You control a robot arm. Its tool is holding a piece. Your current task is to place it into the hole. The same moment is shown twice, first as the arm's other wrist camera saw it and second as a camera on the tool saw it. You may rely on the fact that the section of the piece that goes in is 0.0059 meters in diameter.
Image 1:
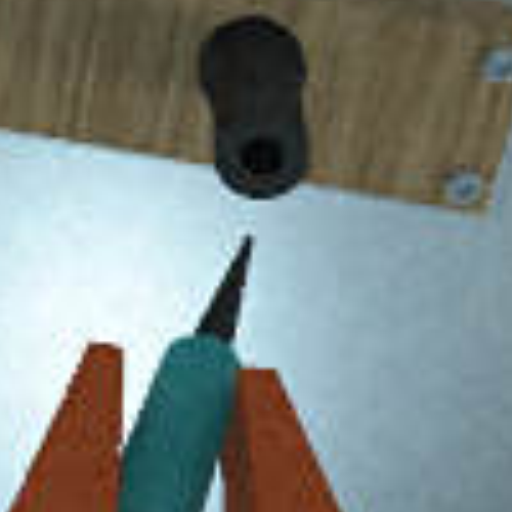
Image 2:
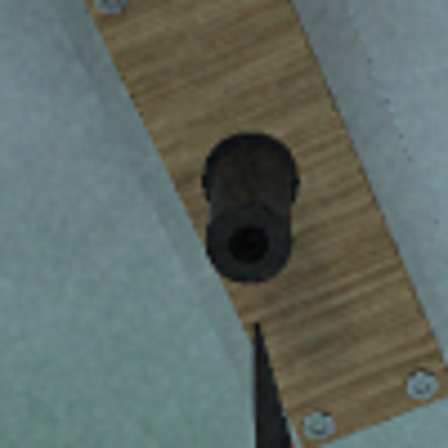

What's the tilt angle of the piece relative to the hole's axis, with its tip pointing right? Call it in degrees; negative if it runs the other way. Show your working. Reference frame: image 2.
Tip at x=256, y=325
20 mm back along its center line: x=267, y=405
If it were straight, that would be at x=255, y=383
The difference has a component of 12.8 px right
At about 7.27 px/mm, that's 12.8 / 7.27 = 1.8 mm
Its back end leans asin(1.8 / 20) = 5° that way, so its tip points left
Answer: -5
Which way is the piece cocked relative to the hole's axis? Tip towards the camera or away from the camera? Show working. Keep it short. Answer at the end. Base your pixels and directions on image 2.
If it were straight, the piece would be seen about 23° from end-on
It's seen about 34° from end-on
Its back end leans 34 - 23 = 11° away from the camera, so its tip points towards the camera
Answer: towards
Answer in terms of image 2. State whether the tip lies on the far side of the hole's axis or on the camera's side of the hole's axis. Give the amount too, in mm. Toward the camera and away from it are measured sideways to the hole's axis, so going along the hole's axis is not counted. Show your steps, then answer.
Image 2: tip at x=256, y=325, hole at x=248, y=244
Image 1: tip at x=249, y=239, hole at x=262, y=157
Let g be the gap along the axis, d the offset away from image 2's camera, and s the offset to the right in image 2
s ≈ 1.5 mm
In image 2 it looks 12.1 mm out along the axis: 0.34 g + 0.94 d - 0.01 s = 12.1
In image 1 it looks 10.8 mm out along the axis: 0.41 g - 0.63 d + 0.66 s = 10.8
Solving: g = 28.1 mm, d = 2.7 mm
Answer: far side, 2.7 mm
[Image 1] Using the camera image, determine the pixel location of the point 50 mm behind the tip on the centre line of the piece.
x=177, y=439
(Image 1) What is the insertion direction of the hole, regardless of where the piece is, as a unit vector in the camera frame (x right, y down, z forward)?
[0.00, -0.44, 0.90]
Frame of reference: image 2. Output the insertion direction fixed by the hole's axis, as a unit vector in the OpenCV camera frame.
[-0.02, -0.42, 0.91]
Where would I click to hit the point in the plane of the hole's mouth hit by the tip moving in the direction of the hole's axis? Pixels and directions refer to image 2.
x=257, y=260
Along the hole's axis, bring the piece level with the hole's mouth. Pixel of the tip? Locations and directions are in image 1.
x=241, y=154
